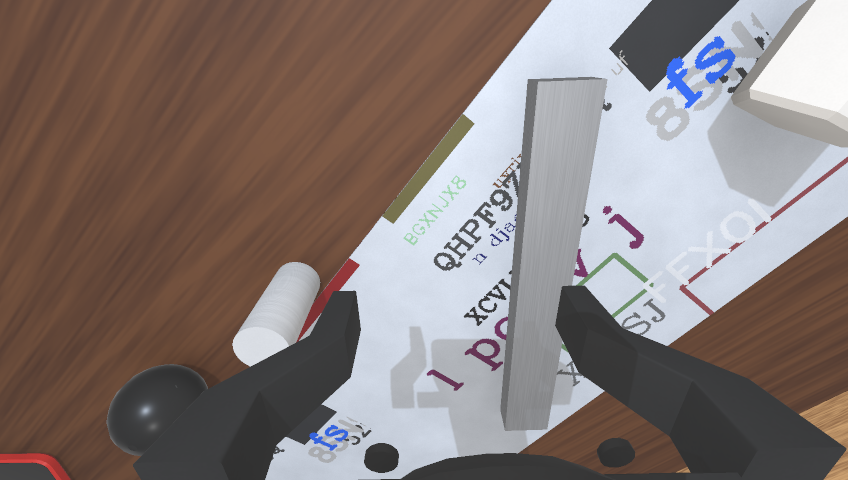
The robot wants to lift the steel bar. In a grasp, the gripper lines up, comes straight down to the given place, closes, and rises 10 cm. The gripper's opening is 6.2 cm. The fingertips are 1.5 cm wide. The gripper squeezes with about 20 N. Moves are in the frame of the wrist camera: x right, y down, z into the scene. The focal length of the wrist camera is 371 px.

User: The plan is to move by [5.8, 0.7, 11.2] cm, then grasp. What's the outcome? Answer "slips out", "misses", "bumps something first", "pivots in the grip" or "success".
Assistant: success

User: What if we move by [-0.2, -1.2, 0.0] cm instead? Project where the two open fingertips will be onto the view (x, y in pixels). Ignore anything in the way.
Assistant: [352, 271] and [551, 266]

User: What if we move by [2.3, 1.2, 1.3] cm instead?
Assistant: [432, 337] and [611, 333]

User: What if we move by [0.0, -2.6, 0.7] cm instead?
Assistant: [362, 228] and [550, 224]

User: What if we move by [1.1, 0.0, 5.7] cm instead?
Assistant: [404, 287] and [538, 283]

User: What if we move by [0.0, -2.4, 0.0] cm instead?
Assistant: [358, 235] and [558, 230]

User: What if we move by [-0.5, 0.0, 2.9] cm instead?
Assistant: [357, 297] and [517, 293]

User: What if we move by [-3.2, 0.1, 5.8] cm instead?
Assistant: [312, 289] and [444, 286]

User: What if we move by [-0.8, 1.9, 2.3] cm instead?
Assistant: [348, 349] and [515, 345]
